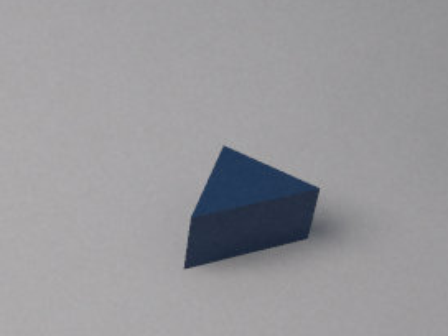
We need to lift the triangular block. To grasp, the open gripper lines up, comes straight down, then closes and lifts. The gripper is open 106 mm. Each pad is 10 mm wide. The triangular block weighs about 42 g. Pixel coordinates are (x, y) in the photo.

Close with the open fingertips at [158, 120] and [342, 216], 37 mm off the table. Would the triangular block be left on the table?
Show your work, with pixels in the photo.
Way in: clear.
Between the pads: nothing. They close 8 mm short of it.
Answer: Yes.
